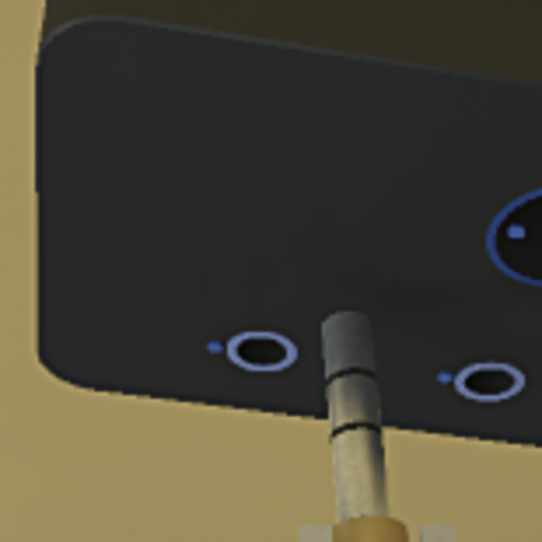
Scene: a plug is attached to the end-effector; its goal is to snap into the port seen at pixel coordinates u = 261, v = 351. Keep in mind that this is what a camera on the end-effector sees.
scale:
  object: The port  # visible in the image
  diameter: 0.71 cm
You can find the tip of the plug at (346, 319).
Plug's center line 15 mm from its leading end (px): (355, 423)
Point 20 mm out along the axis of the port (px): (253, 480)
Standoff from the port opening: 3.4 mm
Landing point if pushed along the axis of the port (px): (347, 296)
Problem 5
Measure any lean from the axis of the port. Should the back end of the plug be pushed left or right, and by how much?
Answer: Left, 6°
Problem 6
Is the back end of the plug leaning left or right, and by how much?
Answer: Right, 6°
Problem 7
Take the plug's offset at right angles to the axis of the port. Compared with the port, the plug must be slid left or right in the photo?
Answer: Left
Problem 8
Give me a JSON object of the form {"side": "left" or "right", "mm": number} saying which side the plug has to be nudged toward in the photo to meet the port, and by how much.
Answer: {"side": "left", "mm": 10.9}
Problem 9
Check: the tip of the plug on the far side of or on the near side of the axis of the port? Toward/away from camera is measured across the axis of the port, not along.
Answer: Near side
